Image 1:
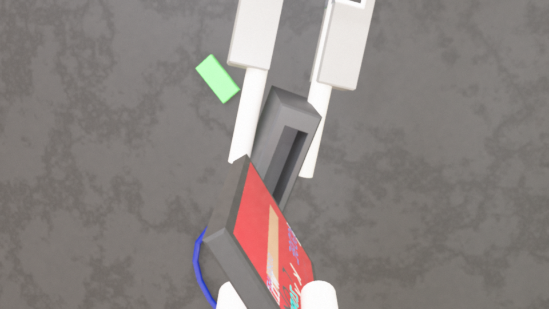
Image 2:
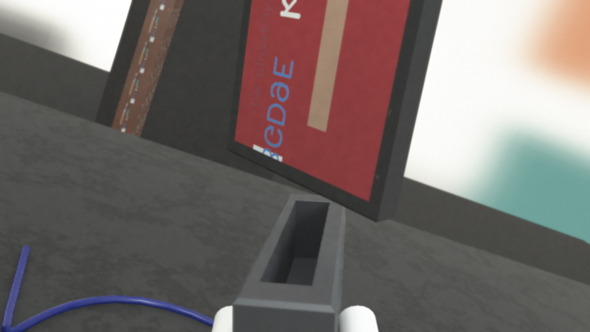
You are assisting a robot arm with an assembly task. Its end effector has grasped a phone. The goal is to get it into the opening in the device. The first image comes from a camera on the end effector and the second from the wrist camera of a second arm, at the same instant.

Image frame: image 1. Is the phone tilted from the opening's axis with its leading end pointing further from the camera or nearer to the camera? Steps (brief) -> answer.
Leading end at (274, 213)
50 mm back along its center line: (273, 256)
If it were straight, that would be at (286, 267)
The difference has a component of 12.8 px nearer to the camera
At about 2.2 px/mm, that's 12.8 / 2.2 = 5.8 mm
Its tail end leans asin(5.8 / 50) = 7° that way, so its leading end points further from the camera
Final answer: Further

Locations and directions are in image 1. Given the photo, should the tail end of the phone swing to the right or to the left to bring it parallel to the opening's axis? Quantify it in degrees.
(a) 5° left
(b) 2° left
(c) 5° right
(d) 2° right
c

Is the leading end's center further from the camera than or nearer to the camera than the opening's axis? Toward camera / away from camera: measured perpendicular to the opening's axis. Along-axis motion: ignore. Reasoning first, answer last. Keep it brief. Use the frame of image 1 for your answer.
Image 1: leading end at (274, 213), opening at (271, 192)
Image 2: leading end at (299, 181), opening at (302, 232)
Let g be the gap along the axis, d the offset away from image 1's camera, and s the offset to the right in image 1
s ≈ -1.2 mm
In image 1 it looks 10.5 mm out along the axis: 0.4 g + 0.92 d + 0.01 s = 10.5
In image 2 it looks 15.8 mm out along the axis: 0.94 g + 0.3 d - 0.15 s = 15.8
Solving: g = 15.1 mm, d = 4.9 mm
Final answer: Further

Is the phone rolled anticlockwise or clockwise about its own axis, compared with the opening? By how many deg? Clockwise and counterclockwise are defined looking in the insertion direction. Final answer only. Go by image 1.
Anticlockwise, 50°
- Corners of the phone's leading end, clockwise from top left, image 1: (236, 161), (246, 155), (310, 262), (301, 267)
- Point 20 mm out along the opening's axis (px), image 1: (275, 208)
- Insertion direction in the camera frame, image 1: [-0.10, -0.31, 0.94]
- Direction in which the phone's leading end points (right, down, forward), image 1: [0.01, -0.22, 0.98]
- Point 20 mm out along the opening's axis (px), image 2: (304, 169)
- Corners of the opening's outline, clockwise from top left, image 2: (296, 199), (329, 201), (311, 285), (259, 281)
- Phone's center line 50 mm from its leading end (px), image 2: (326, 14)
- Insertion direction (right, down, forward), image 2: [-0.03, 0.98, 0.21]
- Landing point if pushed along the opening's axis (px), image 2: (298, 227)
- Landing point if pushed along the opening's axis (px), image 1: (271, 201)

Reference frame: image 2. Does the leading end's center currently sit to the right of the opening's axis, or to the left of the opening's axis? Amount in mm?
Left, 1.2 mm

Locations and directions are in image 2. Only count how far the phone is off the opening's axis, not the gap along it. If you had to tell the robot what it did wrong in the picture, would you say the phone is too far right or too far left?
I'd say it's too far left.
